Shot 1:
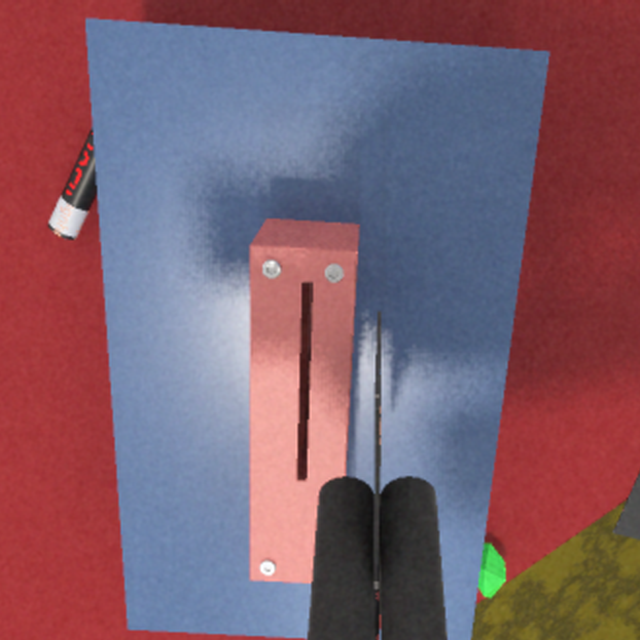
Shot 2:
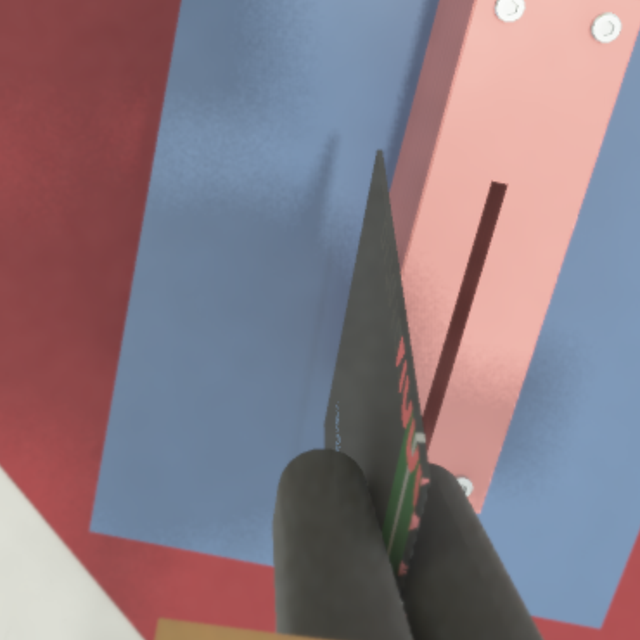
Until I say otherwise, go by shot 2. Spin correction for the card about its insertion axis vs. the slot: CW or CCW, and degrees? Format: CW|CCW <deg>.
CW 4

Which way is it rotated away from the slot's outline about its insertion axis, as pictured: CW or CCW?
CCW

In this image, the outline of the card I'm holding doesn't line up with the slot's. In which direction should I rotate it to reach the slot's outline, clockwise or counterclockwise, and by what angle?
Clockwise, 4°.

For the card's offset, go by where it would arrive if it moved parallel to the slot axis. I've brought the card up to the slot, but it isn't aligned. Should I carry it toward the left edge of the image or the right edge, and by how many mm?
The right edge, 16.7 mm

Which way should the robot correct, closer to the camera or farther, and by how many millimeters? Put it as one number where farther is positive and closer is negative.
+12.3 mm

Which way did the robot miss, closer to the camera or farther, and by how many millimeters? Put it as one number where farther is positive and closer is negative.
-12.3 mm

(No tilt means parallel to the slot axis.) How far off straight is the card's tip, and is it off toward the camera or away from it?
5°, toward the camera

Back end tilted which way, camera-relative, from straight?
Away from the camera.
